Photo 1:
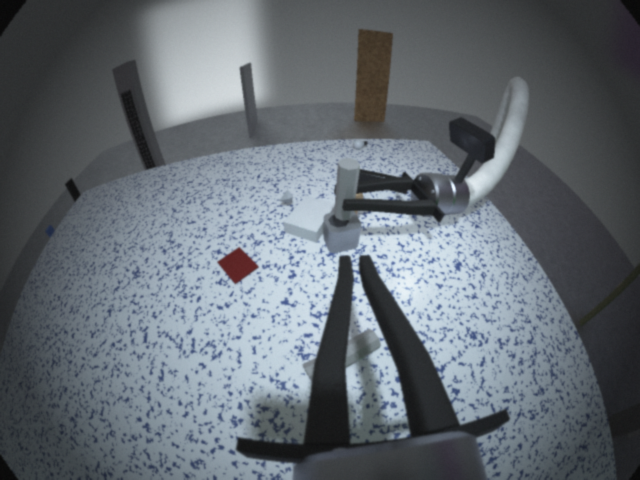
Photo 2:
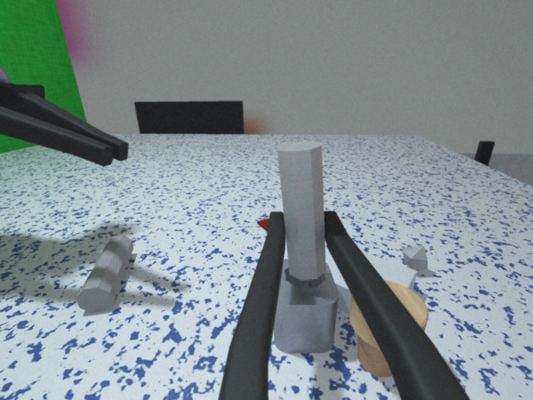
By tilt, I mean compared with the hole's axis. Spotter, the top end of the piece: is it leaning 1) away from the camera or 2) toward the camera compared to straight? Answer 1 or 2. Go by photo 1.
2
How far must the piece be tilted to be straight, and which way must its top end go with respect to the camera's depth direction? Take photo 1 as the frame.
5 degrees, top end away from the camera
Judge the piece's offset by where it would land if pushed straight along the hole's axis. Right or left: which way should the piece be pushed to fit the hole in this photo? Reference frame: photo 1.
It should be pushed to the left.
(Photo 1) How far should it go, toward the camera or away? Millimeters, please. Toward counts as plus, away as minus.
+2.4 mm
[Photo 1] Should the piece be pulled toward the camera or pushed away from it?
pulled
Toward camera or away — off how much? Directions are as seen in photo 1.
2.4 mm away from the camera.
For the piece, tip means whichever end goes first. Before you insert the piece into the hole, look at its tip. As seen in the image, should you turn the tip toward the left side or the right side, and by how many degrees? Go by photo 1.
The right side, 2 degrees
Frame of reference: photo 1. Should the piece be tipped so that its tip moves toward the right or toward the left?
Its tip should move toward the right.
